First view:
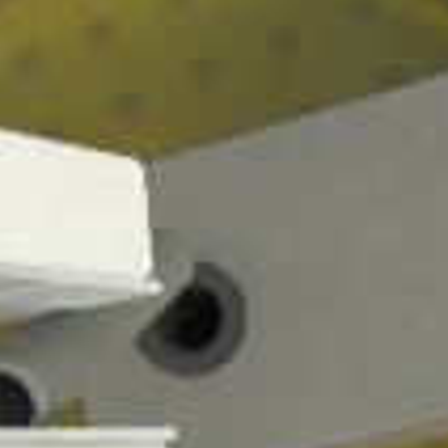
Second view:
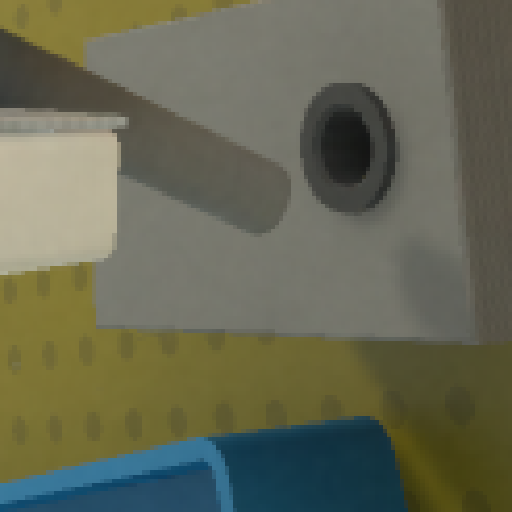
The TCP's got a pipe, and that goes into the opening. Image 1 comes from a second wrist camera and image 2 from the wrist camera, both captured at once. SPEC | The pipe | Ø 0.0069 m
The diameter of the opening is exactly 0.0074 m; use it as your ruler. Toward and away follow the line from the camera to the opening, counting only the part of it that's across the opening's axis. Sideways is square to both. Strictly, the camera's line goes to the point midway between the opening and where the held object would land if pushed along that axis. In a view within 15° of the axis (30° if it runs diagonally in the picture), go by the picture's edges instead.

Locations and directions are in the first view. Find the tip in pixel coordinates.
(161, 261)
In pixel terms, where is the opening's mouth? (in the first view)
(186, 316)
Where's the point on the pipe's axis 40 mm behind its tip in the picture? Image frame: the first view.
(32, 377)
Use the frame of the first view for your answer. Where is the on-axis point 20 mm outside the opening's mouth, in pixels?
(131, 295)
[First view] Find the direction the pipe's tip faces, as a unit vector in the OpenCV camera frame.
[0.26, -0.16, 0.95]
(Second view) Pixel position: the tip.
(264, 198)
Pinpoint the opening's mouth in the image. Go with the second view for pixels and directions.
(341, 147)
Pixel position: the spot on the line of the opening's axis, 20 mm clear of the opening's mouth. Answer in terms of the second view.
(174, 148)
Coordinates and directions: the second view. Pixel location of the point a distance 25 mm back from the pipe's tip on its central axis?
(58, 101)
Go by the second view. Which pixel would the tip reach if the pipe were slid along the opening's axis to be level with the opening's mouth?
(339, 196)
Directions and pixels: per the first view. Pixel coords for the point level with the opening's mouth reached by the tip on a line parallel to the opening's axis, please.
(185, 272)
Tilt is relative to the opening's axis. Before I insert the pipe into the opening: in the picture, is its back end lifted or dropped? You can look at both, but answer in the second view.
Lifted
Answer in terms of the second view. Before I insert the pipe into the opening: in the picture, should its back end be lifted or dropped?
Dropped
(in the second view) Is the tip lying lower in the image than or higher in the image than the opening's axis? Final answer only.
lower
